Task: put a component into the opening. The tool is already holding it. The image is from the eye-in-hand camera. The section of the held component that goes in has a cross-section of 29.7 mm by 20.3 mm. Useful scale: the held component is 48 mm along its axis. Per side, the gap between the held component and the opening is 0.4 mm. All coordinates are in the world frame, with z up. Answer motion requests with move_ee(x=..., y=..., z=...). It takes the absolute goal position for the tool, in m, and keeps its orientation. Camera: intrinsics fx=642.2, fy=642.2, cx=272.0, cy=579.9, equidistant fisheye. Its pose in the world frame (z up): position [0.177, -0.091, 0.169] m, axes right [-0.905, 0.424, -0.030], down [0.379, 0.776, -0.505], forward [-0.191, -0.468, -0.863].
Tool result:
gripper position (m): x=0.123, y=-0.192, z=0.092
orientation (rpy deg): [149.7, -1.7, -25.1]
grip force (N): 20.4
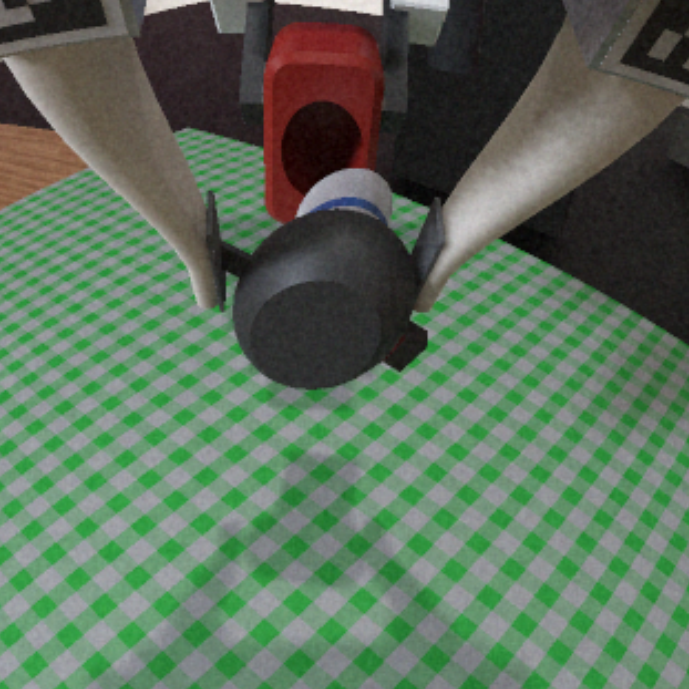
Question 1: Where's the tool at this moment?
x=0.123, y=-0.192, z=0.092
